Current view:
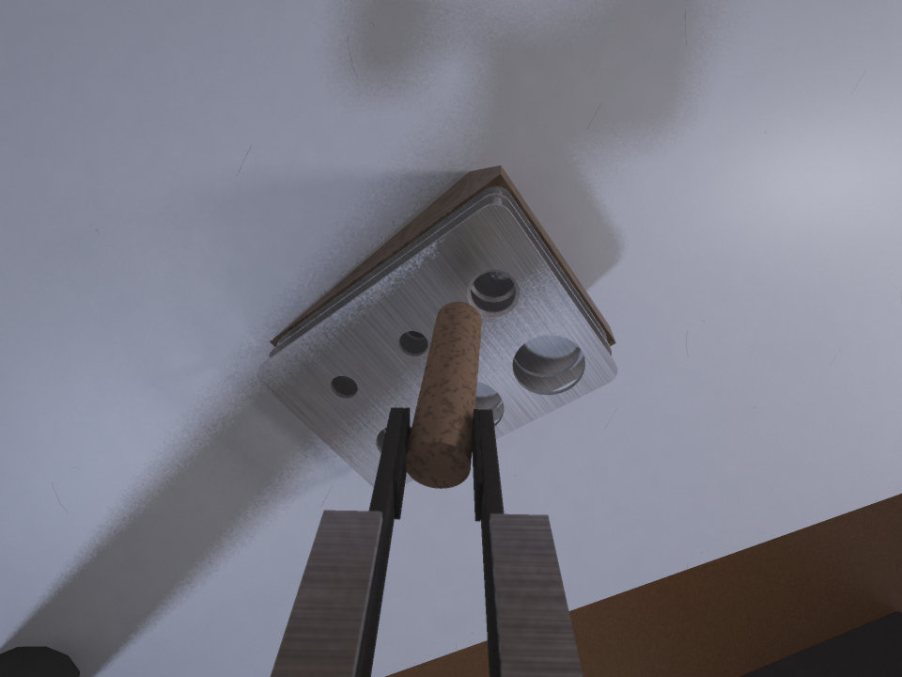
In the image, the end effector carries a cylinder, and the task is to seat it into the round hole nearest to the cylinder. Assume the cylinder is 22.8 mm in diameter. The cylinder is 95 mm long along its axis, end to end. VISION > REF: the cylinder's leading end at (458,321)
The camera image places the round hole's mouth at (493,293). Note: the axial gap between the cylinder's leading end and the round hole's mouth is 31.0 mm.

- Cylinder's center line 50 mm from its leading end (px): (449,384)
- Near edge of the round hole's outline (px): (495,273)
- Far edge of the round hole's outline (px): (490,313)
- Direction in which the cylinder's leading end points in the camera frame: [0.09, -0.54, 0.83]
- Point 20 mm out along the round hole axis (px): (492,310)
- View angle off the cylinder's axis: 31°
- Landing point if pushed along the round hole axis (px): (463,294)
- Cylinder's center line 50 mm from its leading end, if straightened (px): (449,379)
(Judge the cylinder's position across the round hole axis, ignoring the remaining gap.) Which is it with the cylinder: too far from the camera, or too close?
Too far from the camera, 2.3 mm.
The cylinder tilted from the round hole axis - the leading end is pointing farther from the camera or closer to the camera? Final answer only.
Closer
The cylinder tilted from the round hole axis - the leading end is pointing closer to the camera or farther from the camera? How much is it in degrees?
Closer, 2°
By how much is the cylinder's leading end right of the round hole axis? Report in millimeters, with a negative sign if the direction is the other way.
-16.2
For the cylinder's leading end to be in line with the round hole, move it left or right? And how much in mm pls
Right, 16.2 mm
